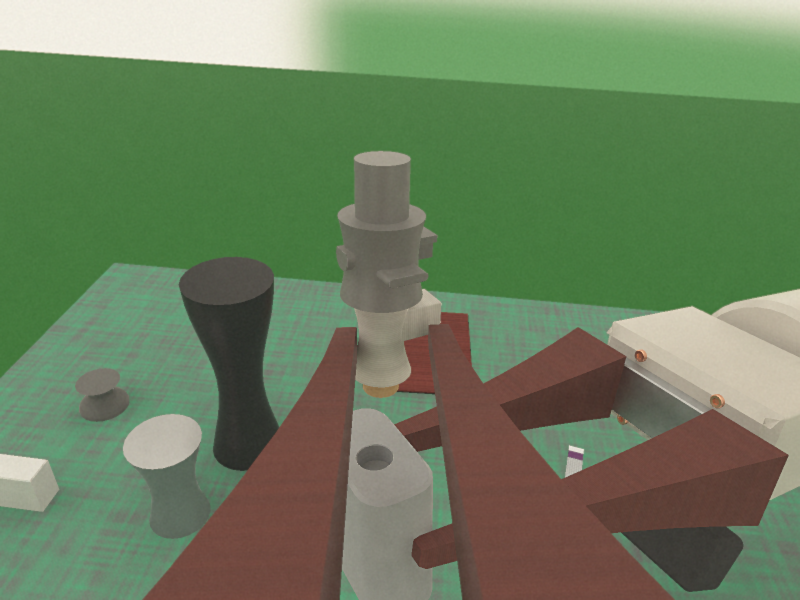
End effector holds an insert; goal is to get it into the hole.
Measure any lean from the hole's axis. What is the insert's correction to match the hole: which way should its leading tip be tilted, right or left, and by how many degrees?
Right, 2 degrees
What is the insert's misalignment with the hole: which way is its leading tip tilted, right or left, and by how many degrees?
Left, 2 degrees
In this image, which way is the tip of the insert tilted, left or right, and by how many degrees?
Left, 2 degrees
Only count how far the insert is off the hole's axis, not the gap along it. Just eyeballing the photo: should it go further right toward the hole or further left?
It should go further left.
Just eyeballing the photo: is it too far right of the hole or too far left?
It's too far right.
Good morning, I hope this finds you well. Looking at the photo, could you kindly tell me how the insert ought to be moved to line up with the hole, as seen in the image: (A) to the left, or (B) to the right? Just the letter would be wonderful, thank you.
A
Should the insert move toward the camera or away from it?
toward
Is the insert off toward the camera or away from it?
away
